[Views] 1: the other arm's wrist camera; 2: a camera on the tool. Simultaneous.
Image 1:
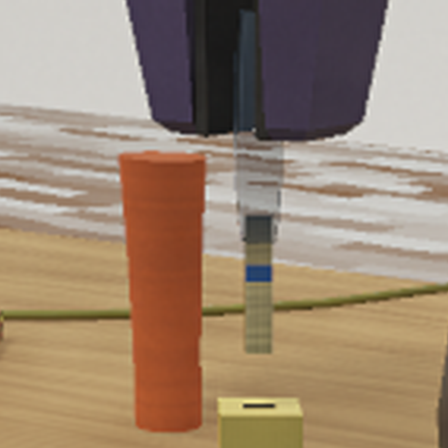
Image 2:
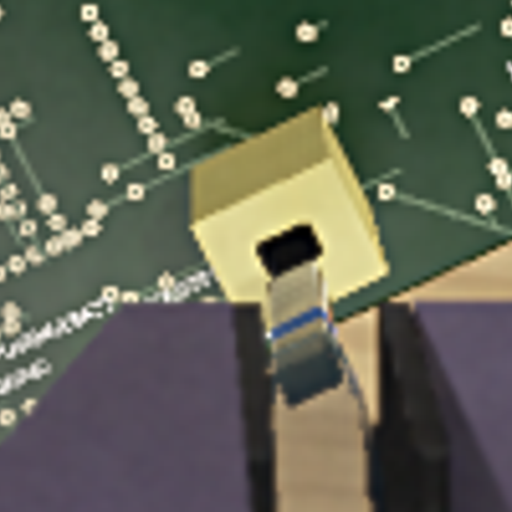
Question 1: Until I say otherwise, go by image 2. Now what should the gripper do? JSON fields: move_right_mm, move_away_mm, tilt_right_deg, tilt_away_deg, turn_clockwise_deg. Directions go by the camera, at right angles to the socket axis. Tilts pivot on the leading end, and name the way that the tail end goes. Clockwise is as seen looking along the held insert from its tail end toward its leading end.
{"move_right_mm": -0.2, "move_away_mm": -0.1, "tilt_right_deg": 0, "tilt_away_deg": 0, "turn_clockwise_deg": 0}
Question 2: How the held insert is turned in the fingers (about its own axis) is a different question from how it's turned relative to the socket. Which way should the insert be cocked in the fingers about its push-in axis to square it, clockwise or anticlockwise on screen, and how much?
clockwise, 27°
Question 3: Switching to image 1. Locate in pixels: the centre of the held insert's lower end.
x=258, y=352
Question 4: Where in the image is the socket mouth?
x=259, y=406
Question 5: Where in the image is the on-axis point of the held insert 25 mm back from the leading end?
x=258, y=150
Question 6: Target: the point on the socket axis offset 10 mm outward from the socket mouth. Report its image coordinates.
x=259, y=330
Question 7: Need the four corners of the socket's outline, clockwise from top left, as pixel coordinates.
x=243, y=404, x=274, y=404, x=275, y=409, x=244, y=409
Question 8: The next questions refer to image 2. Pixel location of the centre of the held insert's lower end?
x=296, y=284
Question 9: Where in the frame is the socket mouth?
x=289, y=250
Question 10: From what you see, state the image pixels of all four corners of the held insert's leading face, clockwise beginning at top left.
x=264, y=281, x=314, y=258, x=329, y=286, x=279, y=310
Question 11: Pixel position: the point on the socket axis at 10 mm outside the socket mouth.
x=295, y=297
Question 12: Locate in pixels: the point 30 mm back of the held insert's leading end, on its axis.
x=320, y=470
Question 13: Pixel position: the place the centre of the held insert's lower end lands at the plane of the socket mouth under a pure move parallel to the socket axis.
x=292, y=251
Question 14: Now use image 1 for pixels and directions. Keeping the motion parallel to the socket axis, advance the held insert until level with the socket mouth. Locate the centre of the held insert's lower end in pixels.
x=258, y=406
